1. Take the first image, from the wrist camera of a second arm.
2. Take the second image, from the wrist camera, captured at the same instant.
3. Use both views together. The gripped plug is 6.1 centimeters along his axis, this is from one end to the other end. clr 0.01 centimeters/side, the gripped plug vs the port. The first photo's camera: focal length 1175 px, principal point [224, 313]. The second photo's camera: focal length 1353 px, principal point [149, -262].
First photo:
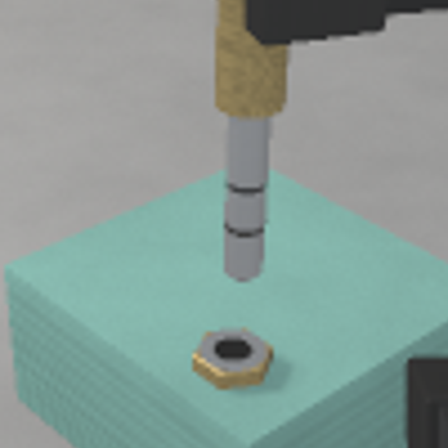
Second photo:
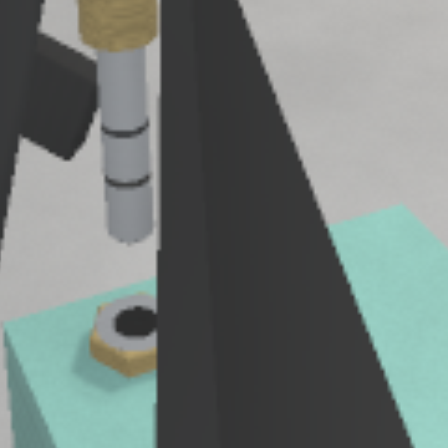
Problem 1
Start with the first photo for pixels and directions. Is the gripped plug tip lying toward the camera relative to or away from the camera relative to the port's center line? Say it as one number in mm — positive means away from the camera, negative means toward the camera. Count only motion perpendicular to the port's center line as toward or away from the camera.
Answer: 0.5

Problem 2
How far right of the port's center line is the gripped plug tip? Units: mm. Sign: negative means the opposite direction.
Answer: 1.1

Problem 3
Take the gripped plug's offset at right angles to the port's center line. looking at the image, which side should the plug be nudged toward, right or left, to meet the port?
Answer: left
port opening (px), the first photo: [233, 349]
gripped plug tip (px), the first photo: [242, 273]
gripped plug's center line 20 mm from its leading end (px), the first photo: [247, 163]
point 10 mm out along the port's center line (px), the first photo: [235, 301]
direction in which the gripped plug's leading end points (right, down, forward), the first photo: [-0.03, 0.81, 0.59]
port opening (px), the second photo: [136, 322]
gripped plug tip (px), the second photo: [131, 233]
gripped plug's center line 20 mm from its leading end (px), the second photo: [123, 101]
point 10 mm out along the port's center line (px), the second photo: [132, 260]
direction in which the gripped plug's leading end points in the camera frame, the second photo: [0.05, 0.96, 0.26]
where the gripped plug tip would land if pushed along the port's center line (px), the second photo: [136, 328]
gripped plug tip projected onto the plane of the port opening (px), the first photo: [239, 348]

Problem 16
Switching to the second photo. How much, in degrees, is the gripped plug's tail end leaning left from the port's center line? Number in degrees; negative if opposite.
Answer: 0.0

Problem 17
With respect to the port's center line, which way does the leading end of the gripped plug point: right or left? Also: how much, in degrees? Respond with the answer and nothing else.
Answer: 0.0°
